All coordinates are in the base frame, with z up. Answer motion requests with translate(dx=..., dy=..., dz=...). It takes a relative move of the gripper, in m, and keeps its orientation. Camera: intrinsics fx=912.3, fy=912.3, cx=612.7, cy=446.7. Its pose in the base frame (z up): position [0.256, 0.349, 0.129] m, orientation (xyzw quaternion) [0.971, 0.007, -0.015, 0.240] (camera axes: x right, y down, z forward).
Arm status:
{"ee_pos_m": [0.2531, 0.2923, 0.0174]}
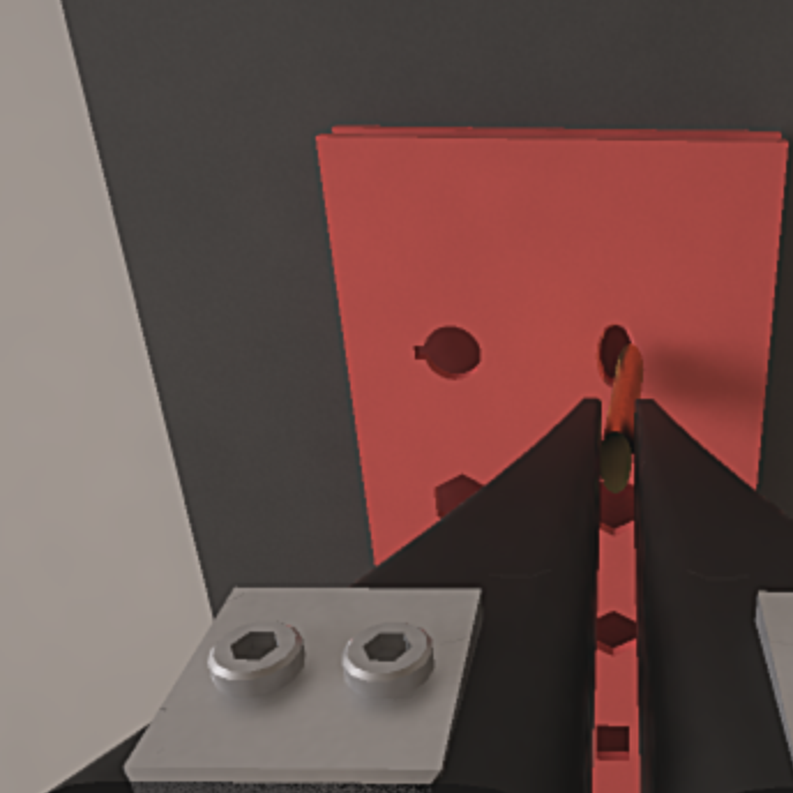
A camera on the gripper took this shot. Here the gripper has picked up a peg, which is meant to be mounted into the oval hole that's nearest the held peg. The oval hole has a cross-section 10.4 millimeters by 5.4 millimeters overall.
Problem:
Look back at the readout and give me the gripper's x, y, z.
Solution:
[0.2531, 0.2923, 0.0174]
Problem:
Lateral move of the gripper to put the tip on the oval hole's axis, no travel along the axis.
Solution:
translate(dx=-0.0024, dy=0.0014, dz=0.0000)
